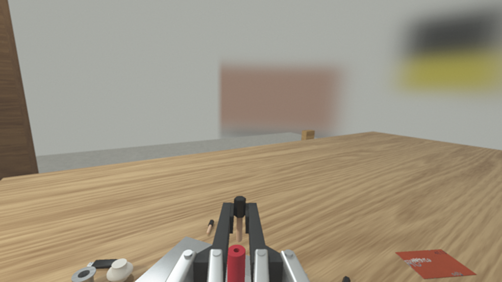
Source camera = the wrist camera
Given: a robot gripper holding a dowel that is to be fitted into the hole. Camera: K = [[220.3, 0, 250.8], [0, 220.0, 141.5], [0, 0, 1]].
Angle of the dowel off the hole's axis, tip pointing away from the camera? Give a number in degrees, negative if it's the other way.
0
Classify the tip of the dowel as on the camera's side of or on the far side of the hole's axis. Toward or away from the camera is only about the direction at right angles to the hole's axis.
camera's side
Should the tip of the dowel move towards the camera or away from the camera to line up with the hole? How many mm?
away, 4.6 mm
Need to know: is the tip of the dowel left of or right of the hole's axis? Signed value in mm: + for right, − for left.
2.1
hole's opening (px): [236, 250]
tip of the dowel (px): [239, 241]
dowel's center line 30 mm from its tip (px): [239, 208]
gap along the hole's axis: 11.9 mm
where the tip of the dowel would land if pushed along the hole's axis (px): [238, 253]
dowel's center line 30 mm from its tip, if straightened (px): [239, 208]
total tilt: 0°
